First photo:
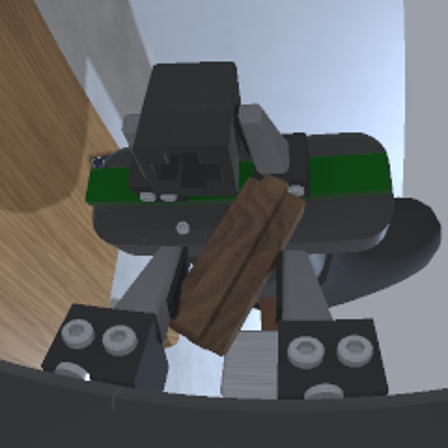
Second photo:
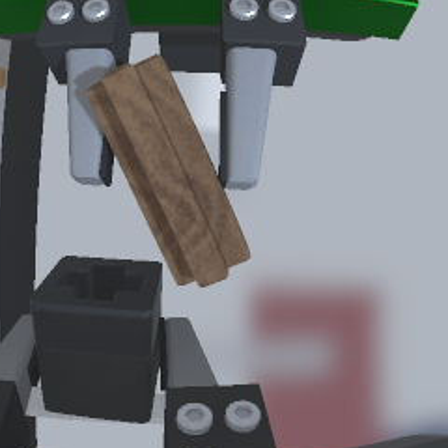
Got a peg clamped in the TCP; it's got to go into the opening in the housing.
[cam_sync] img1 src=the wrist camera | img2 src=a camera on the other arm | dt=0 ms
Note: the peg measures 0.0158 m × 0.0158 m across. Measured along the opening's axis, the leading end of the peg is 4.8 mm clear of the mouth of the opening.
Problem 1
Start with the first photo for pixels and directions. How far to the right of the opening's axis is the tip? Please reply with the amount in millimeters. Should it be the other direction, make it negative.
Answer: 24.0

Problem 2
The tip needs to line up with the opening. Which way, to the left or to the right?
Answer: left

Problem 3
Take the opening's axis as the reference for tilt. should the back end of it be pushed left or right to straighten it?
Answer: right

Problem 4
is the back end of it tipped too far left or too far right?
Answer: left

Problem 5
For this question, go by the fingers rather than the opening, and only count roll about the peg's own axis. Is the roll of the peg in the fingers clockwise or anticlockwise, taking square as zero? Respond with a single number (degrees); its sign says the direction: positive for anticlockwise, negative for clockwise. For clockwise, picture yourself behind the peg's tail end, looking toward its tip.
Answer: 0

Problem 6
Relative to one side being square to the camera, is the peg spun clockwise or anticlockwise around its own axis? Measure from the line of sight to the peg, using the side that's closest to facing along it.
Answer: anticlockwise
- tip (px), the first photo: (278, 192)
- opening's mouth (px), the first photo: (187, 173)
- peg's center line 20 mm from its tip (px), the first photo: (240, 256)
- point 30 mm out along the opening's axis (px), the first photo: (174, 282)
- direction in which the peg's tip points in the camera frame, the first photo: [0.44, -0.70, 0.57]
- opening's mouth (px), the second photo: (101, 279)
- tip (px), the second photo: (215, 269)
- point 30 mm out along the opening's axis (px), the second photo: (99, 140)
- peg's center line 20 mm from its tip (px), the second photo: (174, 180)
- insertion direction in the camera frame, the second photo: [-0.02, 0.97, 0.26]
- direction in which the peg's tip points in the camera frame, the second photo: [0.42, 0.89, 0.15]
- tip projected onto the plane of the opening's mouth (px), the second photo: (213, 290)
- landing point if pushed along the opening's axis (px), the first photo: (278, 176)

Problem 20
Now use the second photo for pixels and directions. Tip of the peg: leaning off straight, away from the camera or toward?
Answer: Toward

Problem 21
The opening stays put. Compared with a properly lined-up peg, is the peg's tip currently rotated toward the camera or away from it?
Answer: The tip is rotated 5° toward the camera.
